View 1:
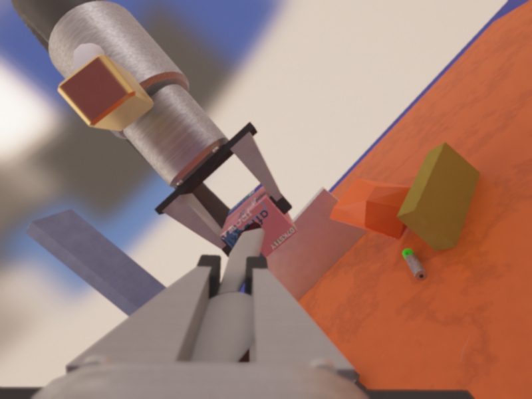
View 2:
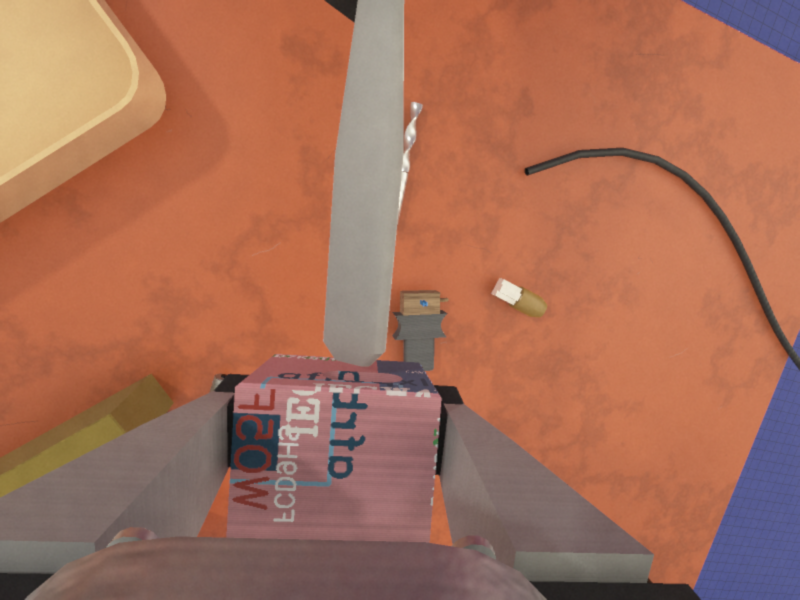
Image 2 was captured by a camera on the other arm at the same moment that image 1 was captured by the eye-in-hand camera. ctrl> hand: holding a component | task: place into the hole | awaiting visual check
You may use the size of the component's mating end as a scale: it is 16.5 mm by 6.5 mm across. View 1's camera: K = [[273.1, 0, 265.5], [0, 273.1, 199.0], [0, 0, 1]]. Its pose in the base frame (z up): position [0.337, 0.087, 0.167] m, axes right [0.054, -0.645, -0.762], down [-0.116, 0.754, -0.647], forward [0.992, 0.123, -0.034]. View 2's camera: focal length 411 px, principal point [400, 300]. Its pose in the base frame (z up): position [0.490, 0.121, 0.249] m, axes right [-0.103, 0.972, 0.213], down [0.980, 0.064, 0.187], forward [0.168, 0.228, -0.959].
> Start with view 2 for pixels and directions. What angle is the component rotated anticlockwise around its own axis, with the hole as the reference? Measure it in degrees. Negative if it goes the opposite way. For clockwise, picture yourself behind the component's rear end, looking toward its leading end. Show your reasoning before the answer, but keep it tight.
Across its leading end, its midline runs from [335, 357] to [370, 365]
Matched to the hole, that would run from [332, 359] to [372, 362]
So it's rolled about 28° clockwise
So: -28

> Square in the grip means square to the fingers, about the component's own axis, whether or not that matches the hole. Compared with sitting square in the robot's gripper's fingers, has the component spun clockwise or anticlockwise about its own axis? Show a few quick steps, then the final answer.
Across its leading end, its midline runs from [335, 357] to [370, 365]
Square in the fingers, that would run from [339, 355] to [366, 367]
So it's rolled about 17° anticlockwise
So: Anticlockwise

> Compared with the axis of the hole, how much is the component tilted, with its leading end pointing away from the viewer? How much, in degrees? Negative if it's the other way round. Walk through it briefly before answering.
Leading end at [352, 361]
50 mm back along its center line: [369, 149]
If it were straight, that would be at [367, 155]
The difference has a component of 8.5 px toward the viewer
At about 1.3 px/mm, that's 8.5 / 1.3 = 6.5 mm
Its rear end leans asin(6.5 / 50) = 7° that way, so its leading end points away from the viewer
So: 7
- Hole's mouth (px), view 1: [249, 233]
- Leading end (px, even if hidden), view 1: [253, 233]
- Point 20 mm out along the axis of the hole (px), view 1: [249, 242]
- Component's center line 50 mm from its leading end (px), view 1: [244, 255]
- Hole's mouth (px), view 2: [362, 376]
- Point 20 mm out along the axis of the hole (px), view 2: [368, 294]
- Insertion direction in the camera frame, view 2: [-0.08, 1.00, 0.05]
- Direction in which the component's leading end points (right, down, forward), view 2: [-0.09, 0.98, 0.18]
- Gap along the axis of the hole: 3.3 mm
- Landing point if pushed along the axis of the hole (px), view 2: [351, 374]
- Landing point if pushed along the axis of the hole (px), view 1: [253, 231]

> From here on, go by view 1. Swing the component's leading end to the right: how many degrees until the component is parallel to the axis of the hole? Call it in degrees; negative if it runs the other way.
-6
